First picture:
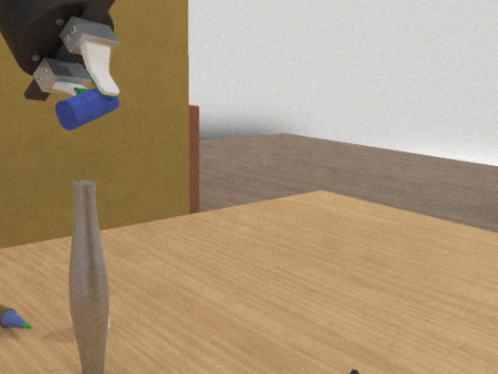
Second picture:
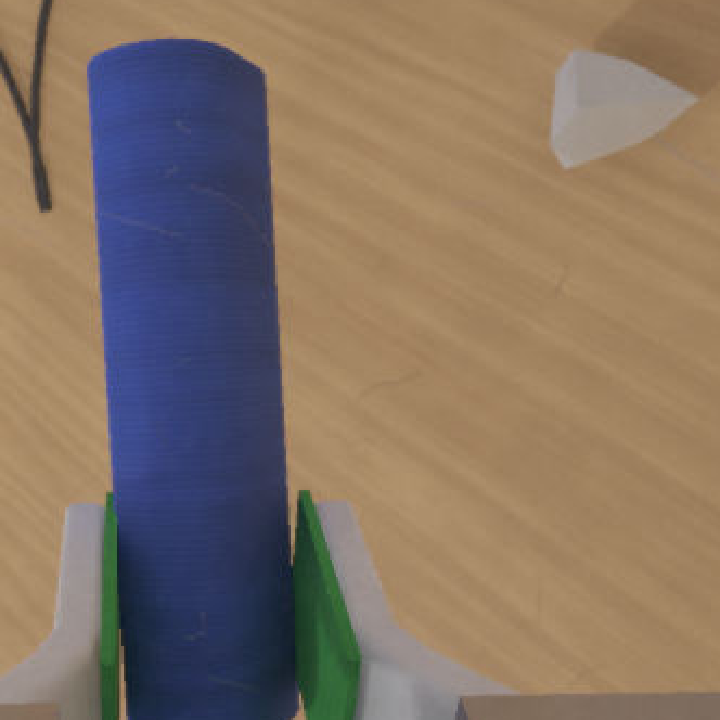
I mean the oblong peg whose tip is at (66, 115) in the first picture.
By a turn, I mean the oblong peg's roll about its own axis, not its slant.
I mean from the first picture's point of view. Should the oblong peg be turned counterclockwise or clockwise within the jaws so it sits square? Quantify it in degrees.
30 deg counterclockwise
